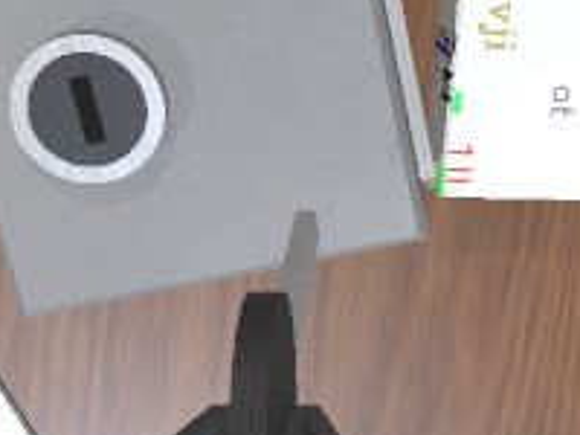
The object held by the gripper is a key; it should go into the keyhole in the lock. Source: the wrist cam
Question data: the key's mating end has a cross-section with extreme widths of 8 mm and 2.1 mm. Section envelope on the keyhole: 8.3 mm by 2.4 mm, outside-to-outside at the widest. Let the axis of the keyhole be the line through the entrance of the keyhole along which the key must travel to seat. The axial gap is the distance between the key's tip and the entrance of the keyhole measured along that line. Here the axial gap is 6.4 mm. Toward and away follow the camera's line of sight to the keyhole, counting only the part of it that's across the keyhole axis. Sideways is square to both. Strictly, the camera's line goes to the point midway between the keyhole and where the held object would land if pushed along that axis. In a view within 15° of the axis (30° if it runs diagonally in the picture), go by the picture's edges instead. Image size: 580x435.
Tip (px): (309, 231)
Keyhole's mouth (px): (87, 110)
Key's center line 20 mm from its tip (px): (291, 307)
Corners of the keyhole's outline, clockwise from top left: (68, 78), (88, 74), (106, 141), (86, 145)
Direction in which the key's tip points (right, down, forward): [0.00, -0.39, 0.92]
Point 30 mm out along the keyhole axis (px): (34, 186)
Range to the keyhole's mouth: 17.7 cm
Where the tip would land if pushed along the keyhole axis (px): (310, 214)
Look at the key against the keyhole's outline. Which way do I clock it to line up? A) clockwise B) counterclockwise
B
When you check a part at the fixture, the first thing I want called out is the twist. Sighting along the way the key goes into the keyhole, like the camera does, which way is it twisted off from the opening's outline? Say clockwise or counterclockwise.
clockwise
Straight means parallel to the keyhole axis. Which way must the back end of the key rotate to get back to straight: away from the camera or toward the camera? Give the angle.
Toward the camera, 5°
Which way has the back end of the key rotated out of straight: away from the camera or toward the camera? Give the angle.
Away from the camera, 5°
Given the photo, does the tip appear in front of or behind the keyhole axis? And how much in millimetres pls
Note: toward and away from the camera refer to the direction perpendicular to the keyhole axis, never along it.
3 mm behind
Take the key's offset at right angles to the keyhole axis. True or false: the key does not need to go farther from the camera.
True
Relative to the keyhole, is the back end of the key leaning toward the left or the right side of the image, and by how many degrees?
Toward the left side, 2 degrees
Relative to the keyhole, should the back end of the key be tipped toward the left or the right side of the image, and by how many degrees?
Toward the right side, 2 degrees
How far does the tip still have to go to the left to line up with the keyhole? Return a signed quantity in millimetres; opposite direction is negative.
29
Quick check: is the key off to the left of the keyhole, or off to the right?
It's off to the right.
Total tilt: 6°
